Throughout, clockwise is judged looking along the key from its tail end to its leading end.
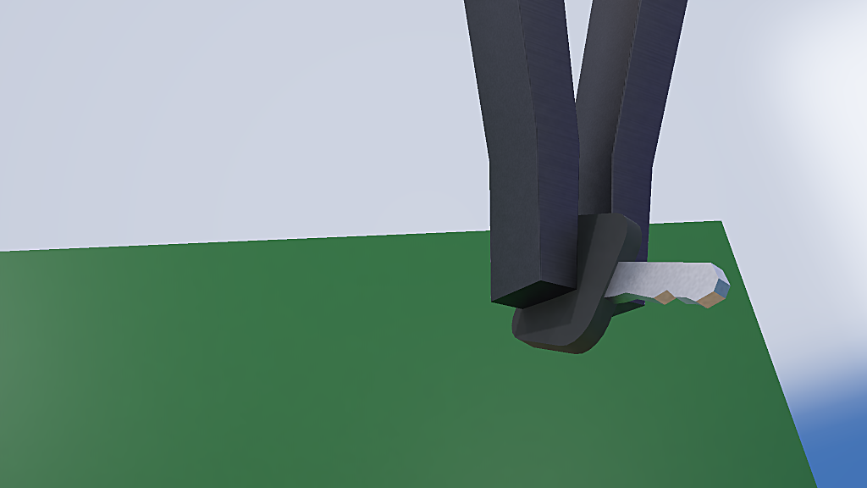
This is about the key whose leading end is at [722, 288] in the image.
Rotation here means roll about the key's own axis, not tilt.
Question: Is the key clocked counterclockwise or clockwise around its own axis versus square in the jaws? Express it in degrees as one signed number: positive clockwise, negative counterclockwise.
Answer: -15

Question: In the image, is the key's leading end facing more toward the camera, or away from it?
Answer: toward

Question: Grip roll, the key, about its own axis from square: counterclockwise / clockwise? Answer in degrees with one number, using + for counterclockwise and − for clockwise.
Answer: 15
